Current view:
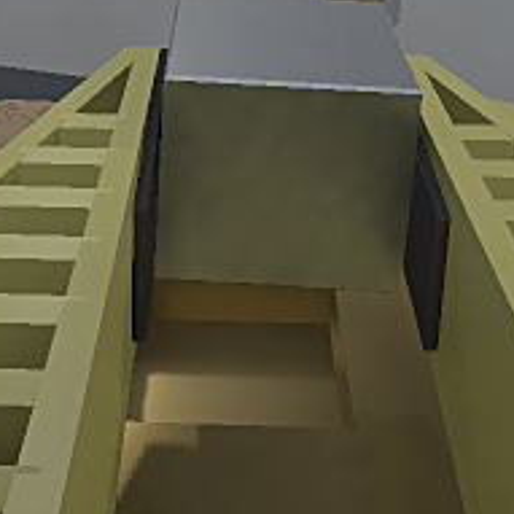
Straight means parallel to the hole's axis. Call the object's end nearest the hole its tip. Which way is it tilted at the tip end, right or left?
left

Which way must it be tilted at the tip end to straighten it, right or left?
right

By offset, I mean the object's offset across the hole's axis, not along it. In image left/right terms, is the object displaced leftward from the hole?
No

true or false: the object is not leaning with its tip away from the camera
true

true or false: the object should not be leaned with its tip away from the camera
false

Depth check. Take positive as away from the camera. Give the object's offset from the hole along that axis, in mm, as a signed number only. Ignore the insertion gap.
-1.9

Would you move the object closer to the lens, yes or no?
No
